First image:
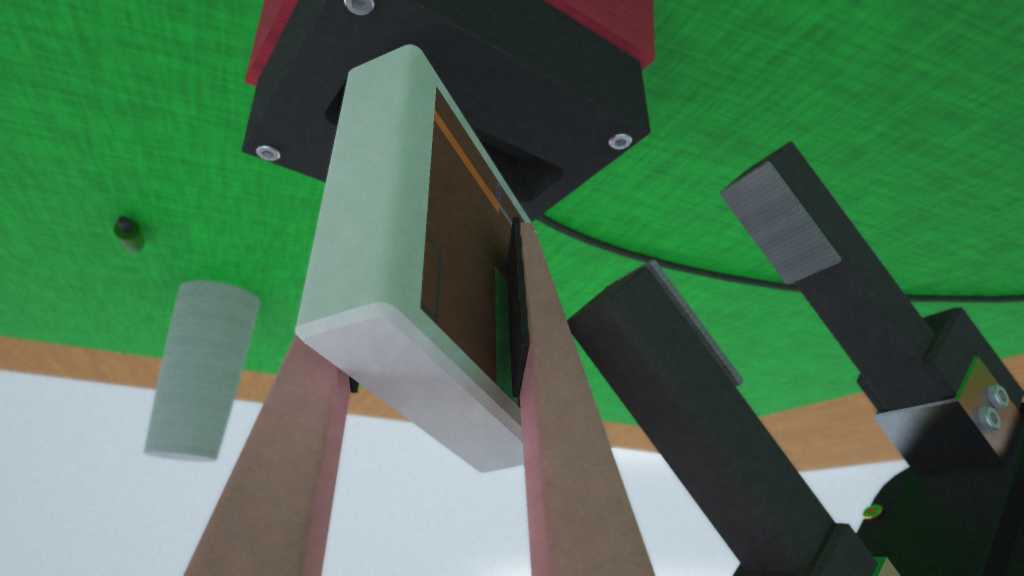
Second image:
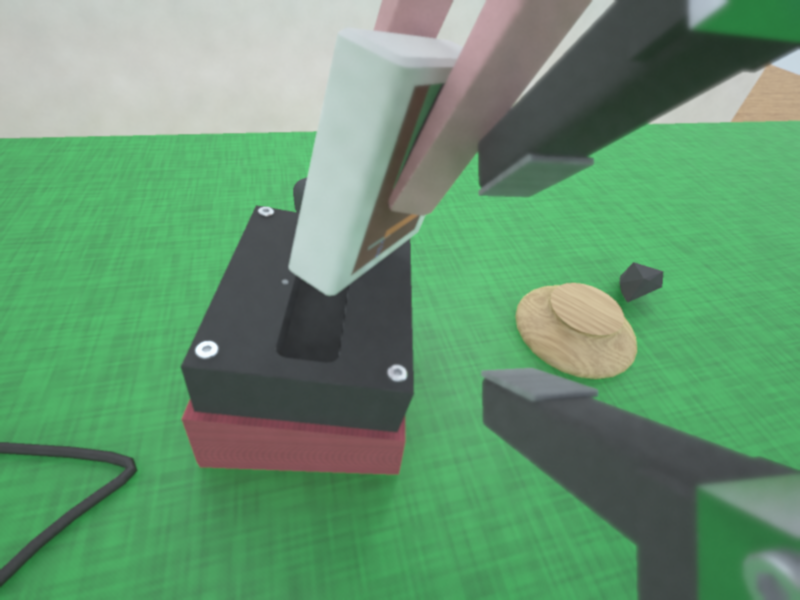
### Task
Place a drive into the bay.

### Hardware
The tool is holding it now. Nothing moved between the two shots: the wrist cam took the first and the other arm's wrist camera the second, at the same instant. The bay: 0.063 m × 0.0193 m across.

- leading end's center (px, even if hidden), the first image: (453, 158)
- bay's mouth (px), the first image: (451, 146)
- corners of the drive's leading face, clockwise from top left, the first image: (353, 71), (413, 45), (530, 226), (482, 241)
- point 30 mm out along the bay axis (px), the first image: (447, 246)
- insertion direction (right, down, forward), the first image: [-0.01, -0.88, 0.47]
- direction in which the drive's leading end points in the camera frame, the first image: [-0.02, -0.80, 0.60]
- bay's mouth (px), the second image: (321, 287)
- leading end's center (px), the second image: (362, 249)
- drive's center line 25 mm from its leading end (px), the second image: (384, 183)
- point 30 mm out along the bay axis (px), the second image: (327, 217)
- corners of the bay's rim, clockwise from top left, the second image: (308, 230), (355, 238), (338, 364), (273, 356)
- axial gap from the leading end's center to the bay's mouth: 1.51 cm
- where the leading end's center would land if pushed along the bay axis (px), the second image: (356, 280)
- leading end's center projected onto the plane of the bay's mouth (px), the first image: (454, 109)

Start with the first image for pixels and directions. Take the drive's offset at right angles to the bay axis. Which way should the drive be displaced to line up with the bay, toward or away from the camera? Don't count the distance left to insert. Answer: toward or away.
away

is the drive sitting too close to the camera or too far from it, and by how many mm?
too close to the camera, 13.8 mm

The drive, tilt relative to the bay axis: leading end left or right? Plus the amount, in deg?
0°

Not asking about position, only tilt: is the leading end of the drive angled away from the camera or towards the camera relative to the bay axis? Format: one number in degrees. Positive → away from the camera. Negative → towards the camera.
+9

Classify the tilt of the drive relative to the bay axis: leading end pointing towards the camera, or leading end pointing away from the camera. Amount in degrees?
9° away

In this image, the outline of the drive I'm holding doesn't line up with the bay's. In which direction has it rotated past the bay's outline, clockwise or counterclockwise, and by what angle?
Clockwise, 30°.

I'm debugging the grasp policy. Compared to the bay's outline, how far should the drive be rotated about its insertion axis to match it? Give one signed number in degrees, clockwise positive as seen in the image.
-30°

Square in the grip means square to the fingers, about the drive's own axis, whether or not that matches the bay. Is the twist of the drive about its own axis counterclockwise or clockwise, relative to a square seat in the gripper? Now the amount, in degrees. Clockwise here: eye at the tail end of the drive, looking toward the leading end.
31° counterclockwise

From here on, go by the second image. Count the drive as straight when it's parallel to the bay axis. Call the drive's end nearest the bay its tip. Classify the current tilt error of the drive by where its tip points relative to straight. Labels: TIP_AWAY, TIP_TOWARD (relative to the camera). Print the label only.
TIP_TOWARD

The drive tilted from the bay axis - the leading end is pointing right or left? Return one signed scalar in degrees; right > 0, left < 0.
-8

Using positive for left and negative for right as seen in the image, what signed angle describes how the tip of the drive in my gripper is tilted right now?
8°
